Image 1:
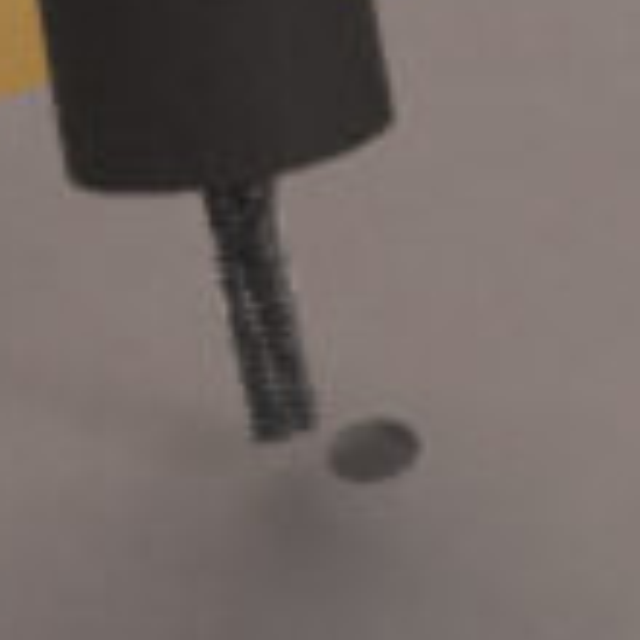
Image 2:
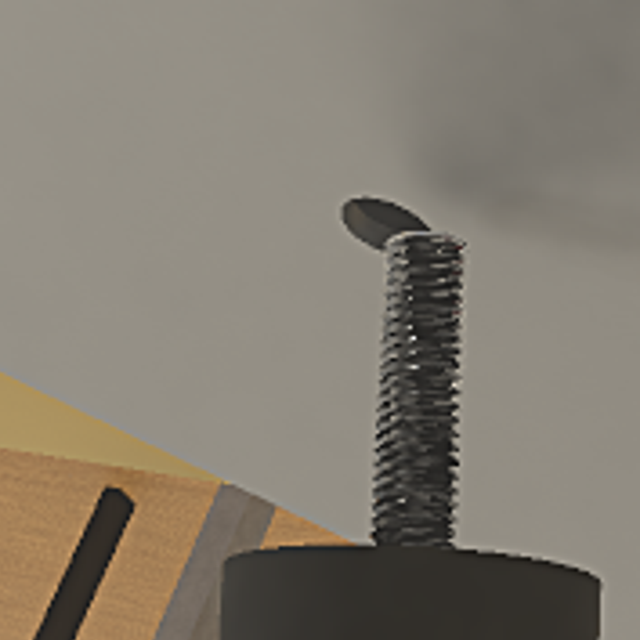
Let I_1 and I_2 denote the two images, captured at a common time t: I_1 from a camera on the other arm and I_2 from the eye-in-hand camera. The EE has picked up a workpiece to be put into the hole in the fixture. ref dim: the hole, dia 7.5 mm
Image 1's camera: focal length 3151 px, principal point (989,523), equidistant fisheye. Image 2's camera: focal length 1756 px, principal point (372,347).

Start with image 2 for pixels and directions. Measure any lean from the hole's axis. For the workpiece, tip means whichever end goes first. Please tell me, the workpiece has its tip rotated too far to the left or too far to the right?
Too far to the left.
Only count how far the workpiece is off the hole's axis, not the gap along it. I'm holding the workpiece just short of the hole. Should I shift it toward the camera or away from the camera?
I should shift it away from the camera.
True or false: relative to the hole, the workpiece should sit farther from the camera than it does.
True
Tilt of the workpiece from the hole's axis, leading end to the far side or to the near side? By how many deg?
9° to the near side
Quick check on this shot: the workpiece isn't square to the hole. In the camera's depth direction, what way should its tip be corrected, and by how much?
Away from the camera, 9°
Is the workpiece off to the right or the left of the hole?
It's off to the right.
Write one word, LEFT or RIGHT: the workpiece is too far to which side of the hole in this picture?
RIGHT
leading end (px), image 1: (283,432)
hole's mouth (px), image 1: (372,450)
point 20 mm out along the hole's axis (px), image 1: (337,247)
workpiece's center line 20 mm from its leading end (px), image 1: (237,186)
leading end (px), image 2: (426,243)
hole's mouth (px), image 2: (387,228)
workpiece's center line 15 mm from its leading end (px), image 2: (417,452)
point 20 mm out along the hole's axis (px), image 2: (290,461)
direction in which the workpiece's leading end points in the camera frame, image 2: [0.05, -0.96, 0.27]
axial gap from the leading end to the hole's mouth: 3 mm
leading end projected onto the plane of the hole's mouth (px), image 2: (441,207)
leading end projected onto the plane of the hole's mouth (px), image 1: (290,463)
